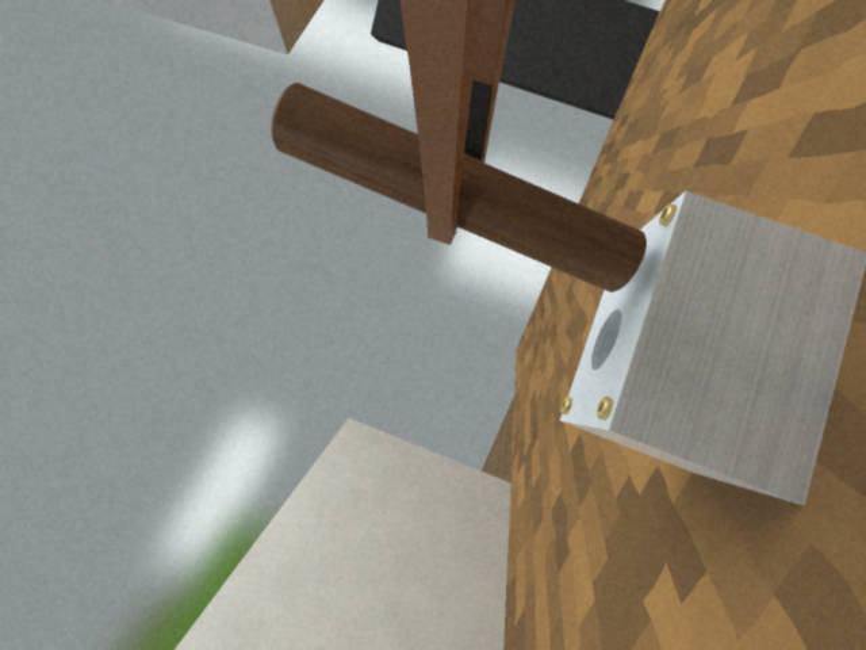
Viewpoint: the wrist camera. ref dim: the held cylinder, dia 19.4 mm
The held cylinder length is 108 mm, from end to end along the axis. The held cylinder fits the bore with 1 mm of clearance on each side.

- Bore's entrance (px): [605, 339]
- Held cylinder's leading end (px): [628, 263]
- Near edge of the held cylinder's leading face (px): [640, 264]
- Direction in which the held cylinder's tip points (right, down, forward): [0.92, 0.39, 0.03]
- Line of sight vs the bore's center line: 74 degrees
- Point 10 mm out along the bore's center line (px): [576, 328]
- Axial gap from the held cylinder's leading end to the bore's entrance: 5.8 mm
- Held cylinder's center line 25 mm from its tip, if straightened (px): [547, 234]
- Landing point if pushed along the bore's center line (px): [648, 270]

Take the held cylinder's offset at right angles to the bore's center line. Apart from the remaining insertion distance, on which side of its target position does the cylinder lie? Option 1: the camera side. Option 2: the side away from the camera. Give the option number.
1

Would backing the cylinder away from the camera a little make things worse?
No

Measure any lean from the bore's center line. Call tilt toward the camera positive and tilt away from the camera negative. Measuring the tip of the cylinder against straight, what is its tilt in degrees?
-6°

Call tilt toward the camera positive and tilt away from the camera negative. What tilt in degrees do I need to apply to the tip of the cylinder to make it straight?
+6°

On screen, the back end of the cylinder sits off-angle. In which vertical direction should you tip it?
Down

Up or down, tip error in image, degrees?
Down 3°
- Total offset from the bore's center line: 26.6 mm
